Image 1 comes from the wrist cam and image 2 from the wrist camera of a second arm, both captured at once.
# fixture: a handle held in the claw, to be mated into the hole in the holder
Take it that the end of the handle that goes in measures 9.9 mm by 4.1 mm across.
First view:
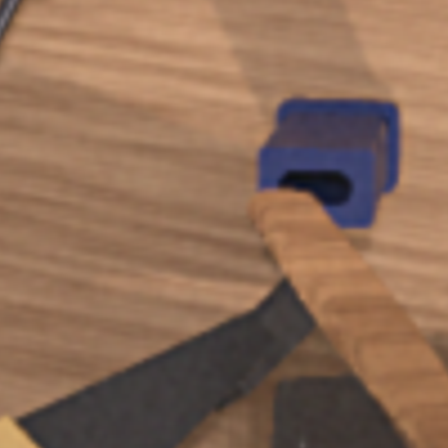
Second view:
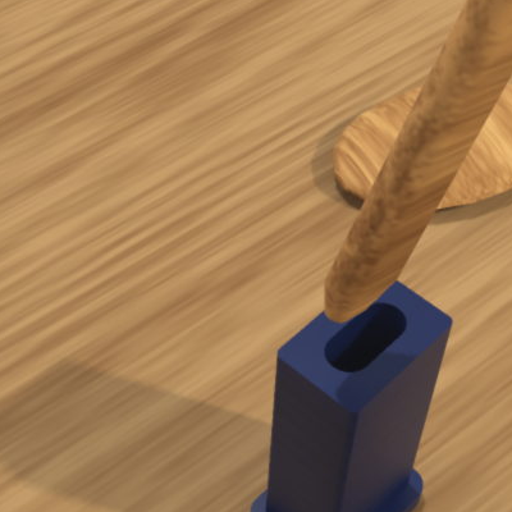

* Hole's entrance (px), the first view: (315, 187)
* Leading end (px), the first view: (274, 199)
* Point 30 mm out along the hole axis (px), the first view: (291, 232)
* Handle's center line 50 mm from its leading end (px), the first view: (373, 331)
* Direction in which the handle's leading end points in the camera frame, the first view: [0.00, -0.23, 0.97]
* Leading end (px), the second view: (346, 308)
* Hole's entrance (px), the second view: (365, 336)
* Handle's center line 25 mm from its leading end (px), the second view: (458, 98)
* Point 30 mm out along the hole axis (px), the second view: (402, 131)
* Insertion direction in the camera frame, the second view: [0.00, 0.60, 0.80]
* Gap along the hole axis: 9 mm
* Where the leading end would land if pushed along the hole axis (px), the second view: (338, 362)
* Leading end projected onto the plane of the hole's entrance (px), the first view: (282, 186)
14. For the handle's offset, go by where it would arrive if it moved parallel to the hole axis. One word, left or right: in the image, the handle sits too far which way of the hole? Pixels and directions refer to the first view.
left
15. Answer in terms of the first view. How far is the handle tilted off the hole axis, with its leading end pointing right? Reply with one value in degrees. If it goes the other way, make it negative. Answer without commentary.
-20
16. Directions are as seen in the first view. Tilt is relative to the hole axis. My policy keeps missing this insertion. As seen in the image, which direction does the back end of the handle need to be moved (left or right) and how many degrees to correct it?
Left, 20 degrees
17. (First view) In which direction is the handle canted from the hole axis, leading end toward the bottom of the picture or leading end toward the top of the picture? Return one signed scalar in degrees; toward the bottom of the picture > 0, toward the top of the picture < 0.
-5
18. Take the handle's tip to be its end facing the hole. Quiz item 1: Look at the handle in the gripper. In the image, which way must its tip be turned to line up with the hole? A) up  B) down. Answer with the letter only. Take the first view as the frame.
B
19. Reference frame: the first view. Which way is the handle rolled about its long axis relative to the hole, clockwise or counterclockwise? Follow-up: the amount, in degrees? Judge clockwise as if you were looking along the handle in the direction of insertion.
0°
